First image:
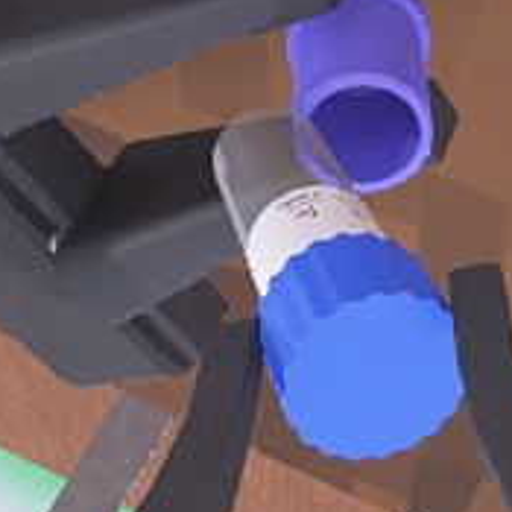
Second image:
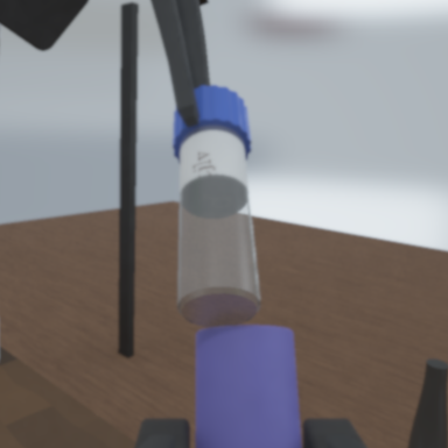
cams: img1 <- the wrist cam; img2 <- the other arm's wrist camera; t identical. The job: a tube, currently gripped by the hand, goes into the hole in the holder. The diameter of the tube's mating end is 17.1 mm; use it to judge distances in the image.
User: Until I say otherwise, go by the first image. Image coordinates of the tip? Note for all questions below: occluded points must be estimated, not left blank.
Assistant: (268, 155)

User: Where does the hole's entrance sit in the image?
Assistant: (363, 136)

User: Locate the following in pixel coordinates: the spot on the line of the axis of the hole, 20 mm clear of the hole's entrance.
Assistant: (366, 213)

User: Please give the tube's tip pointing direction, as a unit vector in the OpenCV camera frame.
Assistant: [-0.28, -0.44, 0.85]

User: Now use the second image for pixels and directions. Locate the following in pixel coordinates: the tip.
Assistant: (219, 311)

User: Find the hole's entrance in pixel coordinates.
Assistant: (244, 331)

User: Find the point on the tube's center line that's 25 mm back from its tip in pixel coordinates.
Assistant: (215, 215)

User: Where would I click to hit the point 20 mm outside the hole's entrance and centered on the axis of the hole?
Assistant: (241, 247)

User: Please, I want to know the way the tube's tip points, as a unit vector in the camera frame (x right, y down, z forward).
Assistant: [0.02, 0.76, -0.65]

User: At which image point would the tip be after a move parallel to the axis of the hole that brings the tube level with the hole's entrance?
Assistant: (219, 323)

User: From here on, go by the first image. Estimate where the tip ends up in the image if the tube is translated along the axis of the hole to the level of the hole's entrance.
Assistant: (268, 147)

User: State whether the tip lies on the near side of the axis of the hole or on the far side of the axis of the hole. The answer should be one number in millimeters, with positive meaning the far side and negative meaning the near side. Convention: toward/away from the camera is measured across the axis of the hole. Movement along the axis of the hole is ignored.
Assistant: 2

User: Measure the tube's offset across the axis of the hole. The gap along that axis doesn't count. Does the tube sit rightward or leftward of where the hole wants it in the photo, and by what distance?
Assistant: Leftward, 15 mm

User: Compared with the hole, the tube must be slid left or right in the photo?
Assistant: Right

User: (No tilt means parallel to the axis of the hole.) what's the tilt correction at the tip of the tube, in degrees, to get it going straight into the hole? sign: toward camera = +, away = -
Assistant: +10°

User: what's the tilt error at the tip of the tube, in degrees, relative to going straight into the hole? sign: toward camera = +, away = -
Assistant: -10°

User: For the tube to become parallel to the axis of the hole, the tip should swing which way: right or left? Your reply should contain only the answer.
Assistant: right

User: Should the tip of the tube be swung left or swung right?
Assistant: It should be swung right.

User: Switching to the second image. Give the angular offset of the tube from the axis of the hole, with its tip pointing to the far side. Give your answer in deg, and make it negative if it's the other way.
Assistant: -17
